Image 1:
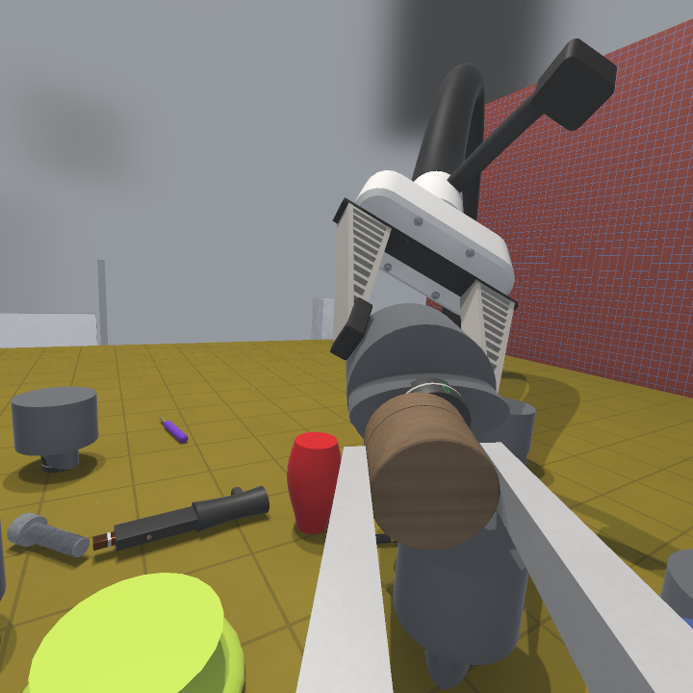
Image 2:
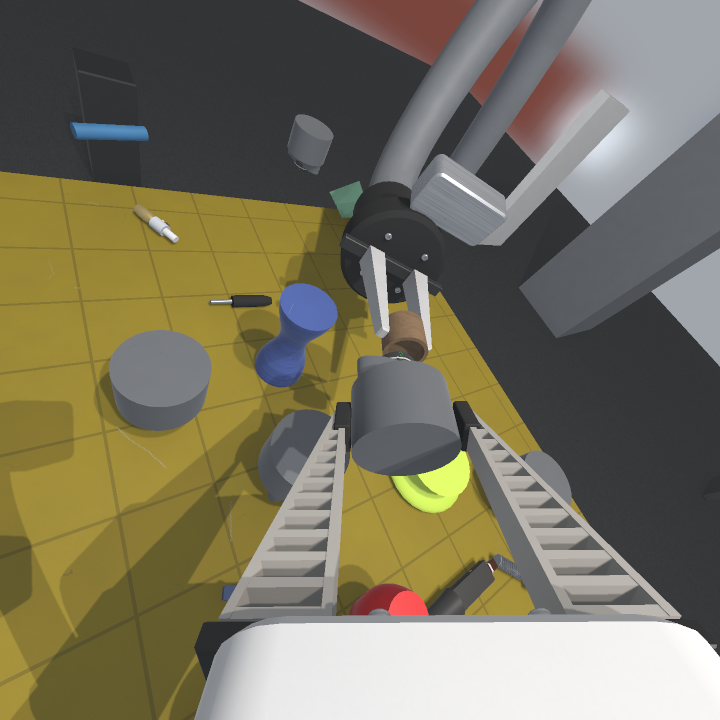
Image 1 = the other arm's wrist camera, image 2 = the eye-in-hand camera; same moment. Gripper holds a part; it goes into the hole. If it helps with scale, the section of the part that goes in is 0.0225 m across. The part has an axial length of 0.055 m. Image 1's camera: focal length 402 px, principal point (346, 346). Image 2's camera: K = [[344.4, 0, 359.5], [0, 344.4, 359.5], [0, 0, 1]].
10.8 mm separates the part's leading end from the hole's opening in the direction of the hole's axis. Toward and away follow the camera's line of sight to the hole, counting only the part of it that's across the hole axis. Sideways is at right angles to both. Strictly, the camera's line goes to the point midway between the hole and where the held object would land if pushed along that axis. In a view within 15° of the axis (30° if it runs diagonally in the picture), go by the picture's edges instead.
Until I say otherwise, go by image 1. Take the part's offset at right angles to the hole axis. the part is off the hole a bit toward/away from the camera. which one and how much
away, 4 mm
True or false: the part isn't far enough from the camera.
False
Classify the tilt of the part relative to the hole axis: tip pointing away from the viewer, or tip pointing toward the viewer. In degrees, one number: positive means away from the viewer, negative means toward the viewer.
1
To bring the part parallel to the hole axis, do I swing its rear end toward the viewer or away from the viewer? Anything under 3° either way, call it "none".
none
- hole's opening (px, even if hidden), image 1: (415, 439)
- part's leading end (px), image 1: (434, 425)
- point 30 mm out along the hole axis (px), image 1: (399, 395)
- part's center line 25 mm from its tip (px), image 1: (418, 391)
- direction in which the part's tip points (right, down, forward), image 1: [0.01, 0.30, -0.95]
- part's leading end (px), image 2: (395, 364)
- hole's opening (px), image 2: (405, 353)
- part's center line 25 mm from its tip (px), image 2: (399, 399)
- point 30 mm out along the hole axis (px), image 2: (411, 393)
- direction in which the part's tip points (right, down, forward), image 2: [-0.02, -0.74, 0.68]
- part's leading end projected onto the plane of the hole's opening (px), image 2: (393, 350)
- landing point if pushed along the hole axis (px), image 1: (443, 444)
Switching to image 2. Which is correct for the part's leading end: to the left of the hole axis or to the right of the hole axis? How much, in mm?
7 mm left
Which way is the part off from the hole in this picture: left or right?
left
